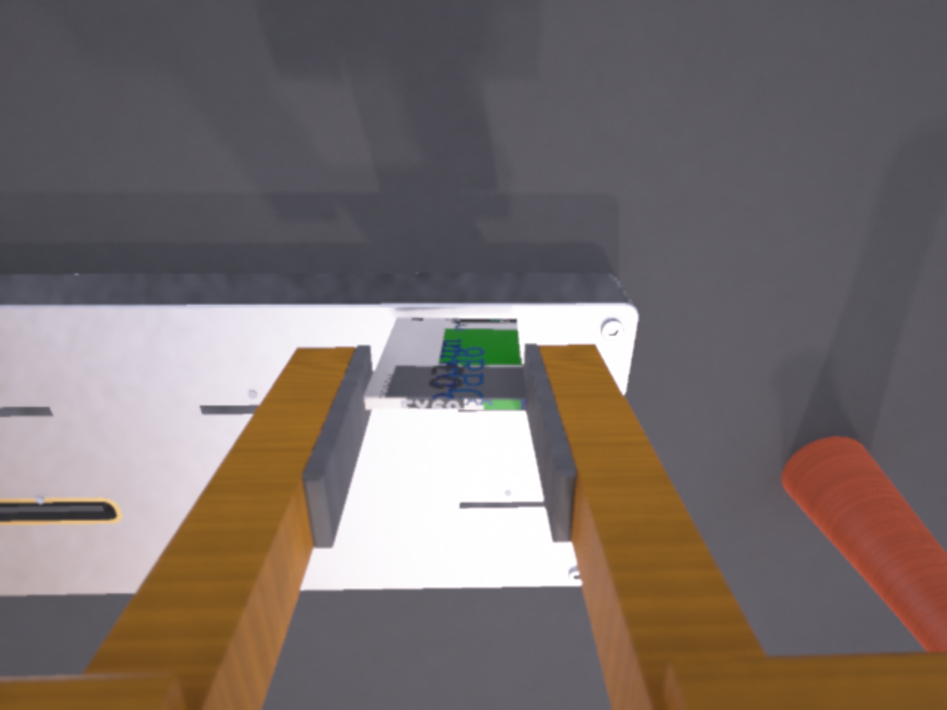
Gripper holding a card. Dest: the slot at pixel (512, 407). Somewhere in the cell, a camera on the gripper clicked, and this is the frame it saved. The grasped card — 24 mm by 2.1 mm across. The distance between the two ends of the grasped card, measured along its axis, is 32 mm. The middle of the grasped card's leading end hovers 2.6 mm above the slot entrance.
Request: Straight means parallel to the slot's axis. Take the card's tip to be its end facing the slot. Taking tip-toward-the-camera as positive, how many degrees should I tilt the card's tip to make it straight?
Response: 4 degrees
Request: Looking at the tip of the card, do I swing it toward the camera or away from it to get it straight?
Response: Toward
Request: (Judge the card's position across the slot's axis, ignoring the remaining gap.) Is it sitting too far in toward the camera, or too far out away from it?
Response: Too far in toward the camera
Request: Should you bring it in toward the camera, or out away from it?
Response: Out away from it
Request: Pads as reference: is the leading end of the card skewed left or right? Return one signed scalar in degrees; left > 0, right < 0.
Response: -3
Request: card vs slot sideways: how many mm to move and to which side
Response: 10 mm, right
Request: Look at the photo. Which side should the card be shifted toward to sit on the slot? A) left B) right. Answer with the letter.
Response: B
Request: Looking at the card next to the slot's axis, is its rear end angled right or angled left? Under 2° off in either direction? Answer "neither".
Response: Left
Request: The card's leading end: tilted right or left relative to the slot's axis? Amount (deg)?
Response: Right, 2°
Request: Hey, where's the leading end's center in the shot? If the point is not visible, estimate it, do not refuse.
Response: [457, 322]
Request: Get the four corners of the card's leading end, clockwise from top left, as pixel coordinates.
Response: [396, 316], [517, 317], [517, 327], [397, 326]
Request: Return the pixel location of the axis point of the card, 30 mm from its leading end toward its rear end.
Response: [445, 397]
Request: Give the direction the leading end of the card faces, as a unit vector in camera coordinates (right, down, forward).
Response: [0.02, -0.44, 0.90]
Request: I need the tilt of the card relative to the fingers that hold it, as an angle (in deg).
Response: 3°
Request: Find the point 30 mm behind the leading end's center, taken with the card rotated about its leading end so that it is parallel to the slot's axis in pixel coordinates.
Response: [455, 409]
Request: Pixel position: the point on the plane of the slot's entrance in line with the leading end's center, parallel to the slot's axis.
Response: [457, 316]
